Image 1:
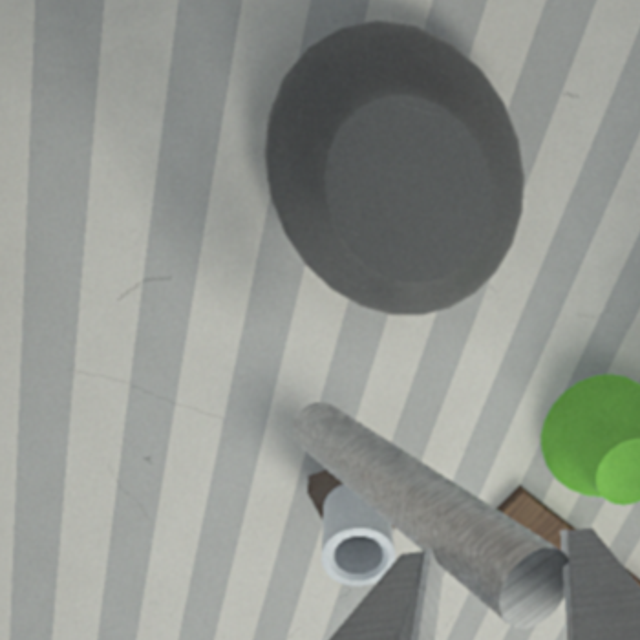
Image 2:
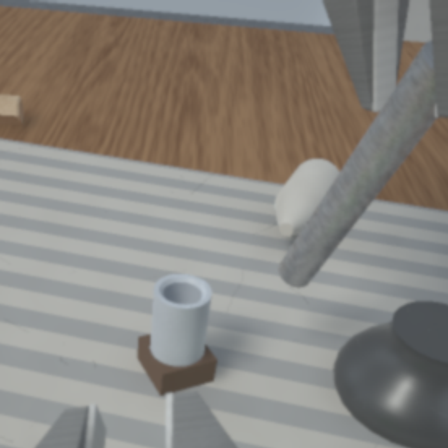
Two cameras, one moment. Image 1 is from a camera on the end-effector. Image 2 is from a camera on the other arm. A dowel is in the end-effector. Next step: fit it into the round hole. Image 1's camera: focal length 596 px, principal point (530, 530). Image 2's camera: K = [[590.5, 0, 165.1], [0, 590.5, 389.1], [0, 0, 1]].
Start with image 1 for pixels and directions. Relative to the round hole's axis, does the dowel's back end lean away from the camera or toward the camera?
toward

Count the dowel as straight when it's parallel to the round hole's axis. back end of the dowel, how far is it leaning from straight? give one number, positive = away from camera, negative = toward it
-9.1°

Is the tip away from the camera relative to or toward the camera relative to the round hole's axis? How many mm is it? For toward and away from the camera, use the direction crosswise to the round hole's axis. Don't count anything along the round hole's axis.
toward, 42 mm

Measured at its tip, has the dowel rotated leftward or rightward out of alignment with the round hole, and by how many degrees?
Leftward, 21.3°

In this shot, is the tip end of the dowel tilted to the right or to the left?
It's tilted to the left.
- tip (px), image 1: (320, 428)
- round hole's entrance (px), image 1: (358, 558)
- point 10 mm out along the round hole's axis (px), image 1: (359, 579)
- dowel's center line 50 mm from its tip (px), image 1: (413, 497)
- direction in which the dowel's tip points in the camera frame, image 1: [-0.60, -0.38, 0.70]
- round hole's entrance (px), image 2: (182, 290)
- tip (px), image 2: (294, 272)
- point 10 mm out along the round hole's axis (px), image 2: (185, 266)
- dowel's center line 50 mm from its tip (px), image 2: (364, 175)
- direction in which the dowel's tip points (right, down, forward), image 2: [-0.21, 0.40, 0.89]
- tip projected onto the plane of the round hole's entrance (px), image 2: (293, 278)
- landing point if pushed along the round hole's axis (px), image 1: (320, 423)
